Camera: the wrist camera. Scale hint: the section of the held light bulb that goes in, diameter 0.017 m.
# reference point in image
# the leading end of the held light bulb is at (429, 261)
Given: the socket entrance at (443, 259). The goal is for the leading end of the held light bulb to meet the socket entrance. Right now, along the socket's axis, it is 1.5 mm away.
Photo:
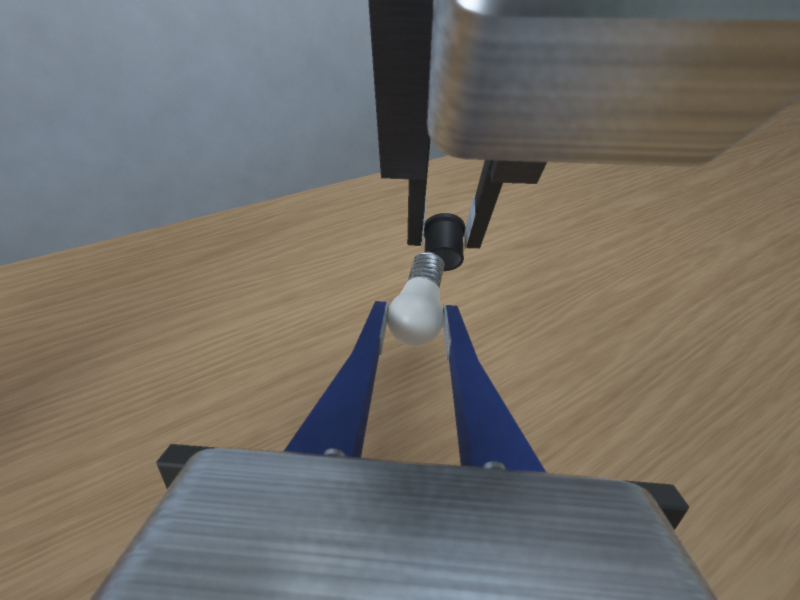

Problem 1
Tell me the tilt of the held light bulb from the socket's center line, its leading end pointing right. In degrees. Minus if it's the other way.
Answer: 10

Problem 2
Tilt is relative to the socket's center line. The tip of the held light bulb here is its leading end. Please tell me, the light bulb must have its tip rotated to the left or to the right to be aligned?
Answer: To the left.

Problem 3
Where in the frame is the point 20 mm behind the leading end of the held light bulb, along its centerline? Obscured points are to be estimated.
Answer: (421, 292)

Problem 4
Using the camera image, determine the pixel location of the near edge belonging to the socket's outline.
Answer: (444, 249)

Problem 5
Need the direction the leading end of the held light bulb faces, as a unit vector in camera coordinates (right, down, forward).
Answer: [0.24, -0.84, 0.49]

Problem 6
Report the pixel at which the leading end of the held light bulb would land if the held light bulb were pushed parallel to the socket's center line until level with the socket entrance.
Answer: (429, 259)

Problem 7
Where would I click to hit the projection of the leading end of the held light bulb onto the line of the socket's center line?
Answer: (443, 262)
